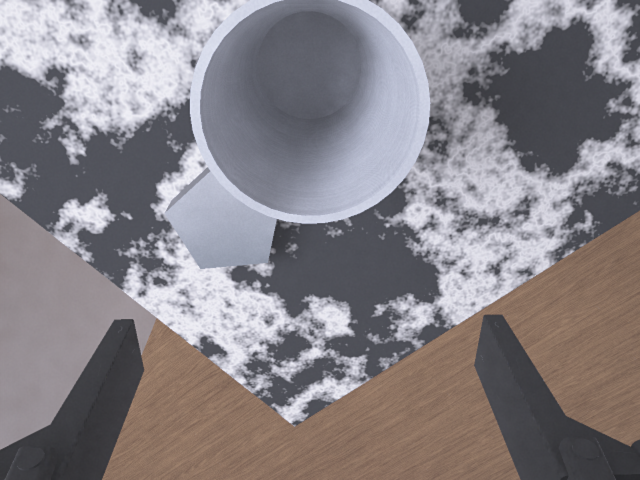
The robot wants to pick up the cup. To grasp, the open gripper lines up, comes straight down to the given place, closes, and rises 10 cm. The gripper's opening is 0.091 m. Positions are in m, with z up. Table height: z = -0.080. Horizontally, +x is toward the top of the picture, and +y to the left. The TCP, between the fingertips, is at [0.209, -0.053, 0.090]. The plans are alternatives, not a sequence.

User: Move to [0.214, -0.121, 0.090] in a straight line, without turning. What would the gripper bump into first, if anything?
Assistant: Nothing

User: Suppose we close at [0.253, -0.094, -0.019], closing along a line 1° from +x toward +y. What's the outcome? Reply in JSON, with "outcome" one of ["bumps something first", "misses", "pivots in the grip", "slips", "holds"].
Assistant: {"outcome": "slips"}

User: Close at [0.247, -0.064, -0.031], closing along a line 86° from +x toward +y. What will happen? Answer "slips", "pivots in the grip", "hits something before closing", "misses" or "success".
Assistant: hits something before closing

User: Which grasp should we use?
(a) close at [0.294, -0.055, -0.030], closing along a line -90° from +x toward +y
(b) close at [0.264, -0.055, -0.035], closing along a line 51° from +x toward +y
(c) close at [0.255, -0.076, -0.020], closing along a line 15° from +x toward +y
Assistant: (c)

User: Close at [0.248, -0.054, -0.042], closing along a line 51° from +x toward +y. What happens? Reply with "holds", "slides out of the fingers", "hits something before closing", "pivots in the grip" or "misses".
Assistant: holds

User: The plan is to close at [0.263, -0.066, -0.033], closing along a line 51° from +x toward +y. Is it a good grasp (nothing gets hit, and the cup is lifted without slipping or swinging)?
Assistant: Yes.

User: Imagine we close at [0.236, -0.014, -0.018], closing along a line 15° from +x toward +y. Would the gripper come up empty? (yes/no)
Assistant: yes

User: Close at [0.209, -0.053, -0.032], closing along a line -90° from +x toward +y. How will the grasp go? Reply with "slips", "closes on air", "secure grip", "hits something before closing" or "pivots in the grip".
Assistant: slips
